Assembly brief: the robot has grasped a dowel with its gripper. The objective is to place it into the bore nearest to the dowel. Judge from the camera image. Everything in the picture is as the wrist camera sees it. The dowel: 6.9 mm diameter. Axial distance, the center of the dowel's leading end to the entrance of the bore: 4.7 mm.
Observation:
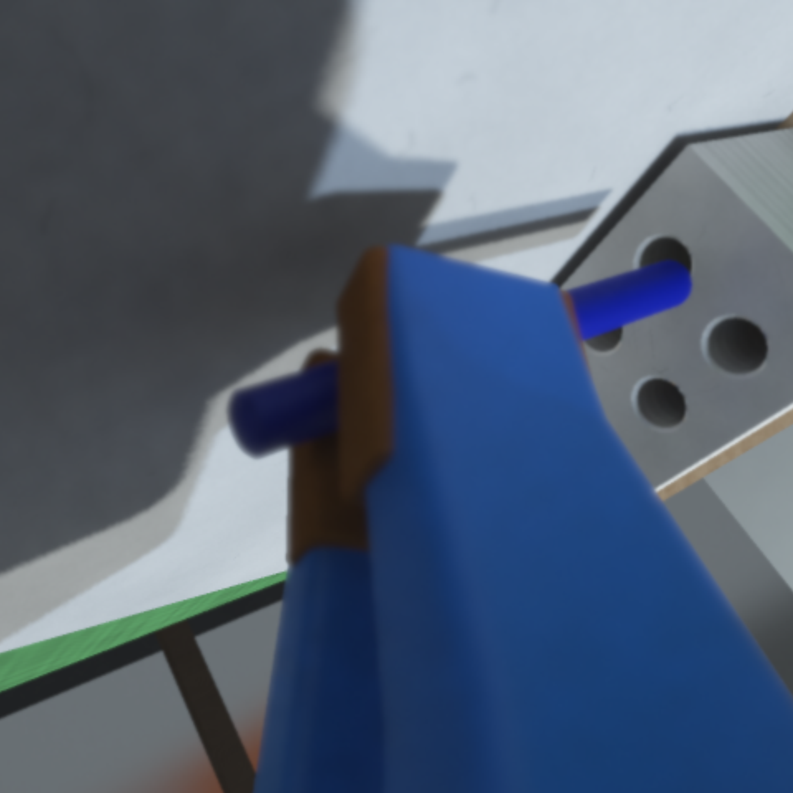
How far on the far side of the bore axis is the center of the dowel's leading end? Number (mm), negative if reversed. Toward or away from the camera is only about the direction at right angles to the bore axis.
-3
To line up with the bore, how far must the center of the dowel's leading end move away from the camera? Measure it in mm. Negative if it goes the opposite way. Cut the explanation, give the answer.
3
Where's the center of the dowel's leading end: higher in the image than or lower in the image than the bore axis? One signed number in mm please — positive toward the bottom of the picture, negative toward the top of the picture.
3
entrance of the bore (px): (662, 265)
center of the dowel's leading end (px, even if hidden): (670, 283)
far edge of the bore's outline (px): (638, 273)
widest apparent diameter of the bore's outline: 55 px
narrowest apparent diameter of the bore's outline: 52 px
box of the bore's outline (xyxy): [637, 237, 689, 293]
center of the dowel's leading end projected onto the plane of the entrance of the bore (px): (688, 277)
